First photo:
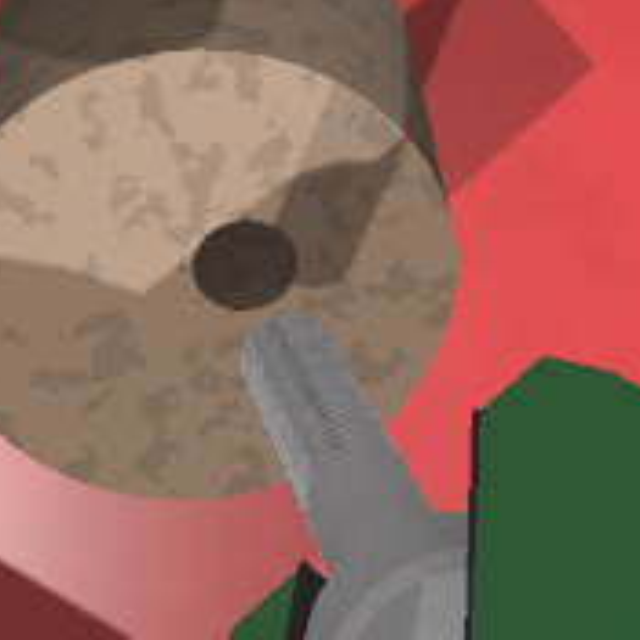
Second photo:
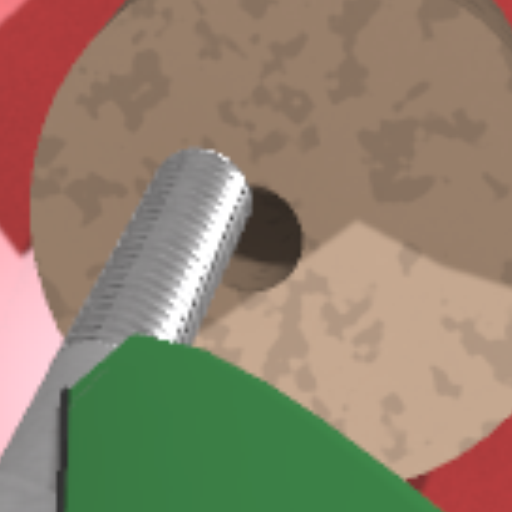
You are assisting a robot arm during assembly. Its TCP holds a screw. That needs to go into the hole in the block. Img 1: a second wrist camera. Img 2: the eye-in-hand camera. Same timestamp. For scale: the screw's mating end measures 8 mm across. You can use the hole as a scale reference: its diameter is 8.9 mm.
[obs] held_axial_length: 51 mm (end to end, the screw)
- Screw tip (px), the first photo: x=286, y=357
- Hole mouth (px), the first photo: x=245, y=265
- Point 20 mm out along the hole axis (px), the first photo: x=249, y=422
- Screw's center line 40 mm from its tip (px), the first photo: x=408, y=595
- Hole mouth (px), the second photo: x=247, y=238
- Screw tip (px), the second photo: x=203, y=190
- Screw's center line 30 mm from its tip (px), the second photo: x=89, y=422
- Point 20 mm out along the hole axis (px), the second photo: x=229, y=317
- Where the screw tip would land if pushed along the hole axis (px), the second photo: x=209, y=172
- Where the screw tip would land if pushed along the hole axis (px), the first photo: x=284, y=315
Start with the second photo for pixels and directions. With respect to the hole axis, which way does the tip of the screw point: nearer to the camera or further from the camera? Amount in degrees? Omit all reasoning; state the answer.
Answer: Nearer, 17°
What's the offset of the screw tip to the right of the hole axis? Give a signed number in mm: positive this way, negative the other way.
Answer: -4
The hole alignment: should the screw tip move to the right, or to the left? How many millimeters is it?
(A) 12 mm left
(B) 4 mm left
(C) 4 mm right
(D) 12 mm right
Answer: C
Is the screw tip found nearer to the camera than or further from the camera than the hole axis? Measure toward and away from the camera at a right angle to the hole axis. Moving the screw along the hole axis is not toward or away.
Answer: Nearer
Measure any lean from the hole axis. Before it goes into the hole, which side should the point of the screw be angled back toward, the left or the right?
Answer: It should be angled back toward the left.
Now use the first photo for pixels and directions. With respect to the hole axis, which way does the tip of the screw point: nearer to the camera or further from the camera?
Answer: Further
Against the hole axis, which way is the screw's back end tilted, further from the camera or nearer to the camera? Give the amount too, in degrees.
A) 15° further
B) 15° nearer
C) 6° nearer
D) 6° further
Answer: B
